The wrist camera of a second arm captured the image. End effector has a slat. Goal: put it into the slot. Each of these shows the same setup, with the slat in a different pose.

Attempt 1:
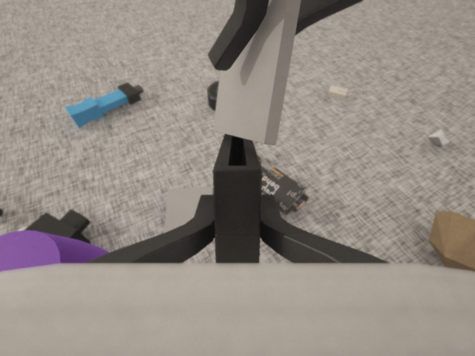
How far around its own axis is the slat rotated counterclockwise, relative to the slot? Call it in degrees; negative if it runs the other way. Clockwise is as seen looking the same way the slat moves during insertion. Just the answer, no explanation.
20
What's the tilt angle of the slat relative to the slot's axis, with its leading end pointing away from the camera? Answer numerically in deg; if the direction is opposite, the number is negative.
-7
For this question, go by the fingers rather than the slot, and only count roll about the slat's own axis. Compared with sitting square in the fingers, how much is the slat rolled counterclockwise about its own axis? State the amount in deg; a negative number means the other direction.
-26
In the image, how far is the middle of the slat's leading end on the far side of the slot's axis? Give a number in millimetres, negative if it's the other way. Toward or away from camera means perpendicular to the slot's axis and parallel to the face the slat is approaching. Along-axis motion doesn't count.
8
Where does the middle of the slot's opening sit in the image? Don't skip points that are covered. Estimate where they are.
(237, 145)

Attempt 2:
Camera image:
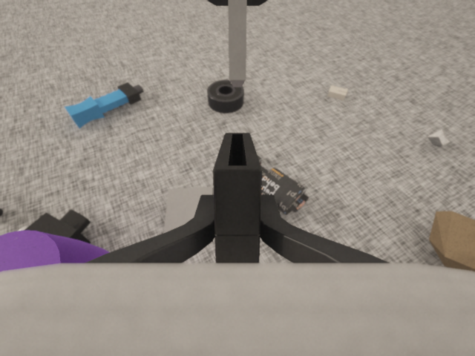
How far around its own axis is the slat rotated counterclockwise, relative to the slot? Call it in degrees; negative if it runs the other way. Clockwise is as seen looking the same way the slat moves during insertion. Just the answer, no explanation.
0
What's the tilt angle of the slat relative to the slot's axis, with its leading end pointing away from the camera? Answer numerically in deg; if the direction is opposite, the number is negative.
0
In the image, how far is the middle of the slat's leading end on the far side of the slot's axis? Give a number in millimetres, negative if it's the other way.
0
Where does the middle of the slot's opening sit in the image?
(237, 145)

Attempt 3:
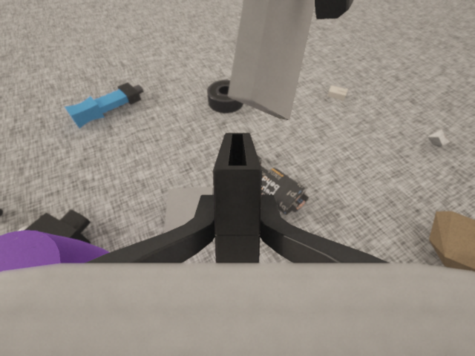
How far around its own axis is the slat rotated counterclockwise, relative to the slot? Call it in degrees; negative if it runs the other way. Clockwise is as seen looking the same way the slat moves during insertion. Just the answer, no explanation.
-19
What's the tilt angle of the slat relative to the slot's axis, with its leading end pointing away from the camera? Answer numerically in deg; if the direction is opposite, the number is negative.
-6
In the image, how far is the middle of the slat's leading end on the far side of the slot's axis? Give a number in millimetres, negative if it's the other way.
-21
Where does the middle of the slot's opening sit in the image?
(237, 145)

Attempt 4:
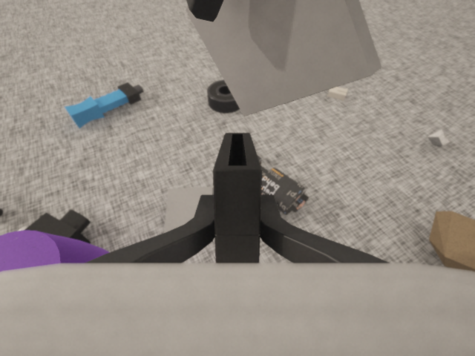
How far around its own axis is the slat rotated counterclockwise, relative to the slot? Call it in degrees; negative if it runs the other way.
31
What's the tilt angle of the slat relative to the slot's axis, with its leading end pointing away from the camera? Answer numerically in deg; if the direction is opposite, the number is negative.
6
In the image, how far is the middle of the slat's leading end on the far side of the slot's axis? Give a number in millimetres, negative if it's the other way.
-7
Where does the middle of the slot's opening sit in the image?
(237, 145)

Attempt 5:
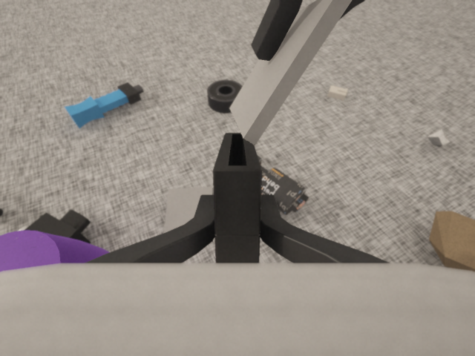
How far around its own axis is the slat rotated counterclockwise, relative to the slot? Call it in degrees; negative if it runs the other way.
7
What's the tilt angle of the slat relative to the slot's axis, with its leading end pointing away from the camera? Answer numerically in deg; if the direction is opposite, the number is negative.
2
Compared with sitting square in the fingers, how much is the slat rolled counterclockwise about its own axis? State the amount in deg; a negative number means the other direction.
-24
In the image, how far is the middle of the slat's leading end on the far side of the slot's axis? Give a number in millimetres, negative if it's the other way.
6
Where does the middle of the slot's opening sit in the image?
(237, 145)

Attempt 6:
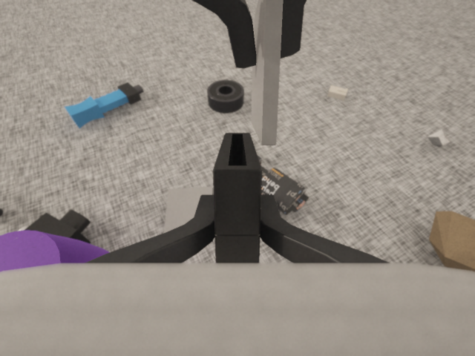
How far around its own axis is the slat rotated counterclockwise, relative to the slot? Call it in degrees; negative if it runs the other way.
0
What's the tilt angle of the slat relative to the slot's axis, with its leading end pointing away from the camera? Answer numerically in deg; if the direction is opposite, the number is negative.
0
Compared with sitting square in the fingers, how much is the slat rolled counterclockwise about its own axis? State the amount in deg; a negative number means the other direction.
0
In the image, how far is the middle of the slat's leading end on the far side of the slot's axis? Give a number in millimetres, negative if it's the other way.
6
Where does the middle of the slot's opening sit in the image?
(237, 145)

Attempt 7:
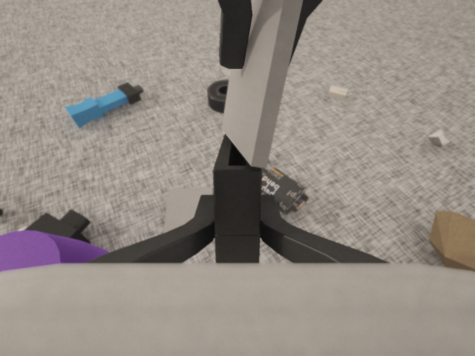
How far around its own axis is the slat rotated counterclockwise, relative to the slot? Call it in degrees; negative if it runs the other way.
11
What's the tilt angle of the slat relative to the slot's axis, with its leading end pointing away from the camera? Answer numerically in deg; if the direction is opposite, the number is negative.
0
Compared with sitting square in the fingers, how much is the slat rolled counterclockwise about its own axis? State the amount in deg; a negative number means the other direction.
2
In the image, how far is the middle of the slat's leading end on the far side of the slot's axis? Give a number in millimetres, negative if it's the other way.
-5
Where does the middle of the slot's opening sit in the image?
(237, 145)

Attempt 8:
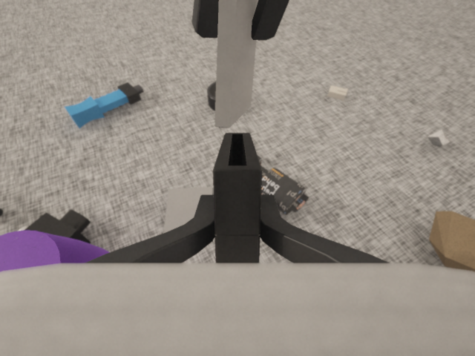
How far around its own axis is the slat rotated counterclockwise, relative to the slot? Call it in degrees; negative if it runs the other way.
-8
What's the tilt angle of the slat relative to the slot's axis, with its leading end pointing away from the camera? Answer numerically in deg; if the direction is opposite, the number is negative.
4
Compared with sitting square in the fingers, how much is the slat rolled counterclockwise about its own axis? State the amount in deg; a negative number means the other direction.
-32
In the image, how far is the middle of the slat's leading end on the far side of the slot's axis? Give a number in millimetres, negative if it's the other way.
3
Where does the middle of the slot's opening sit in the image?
(237, 145)
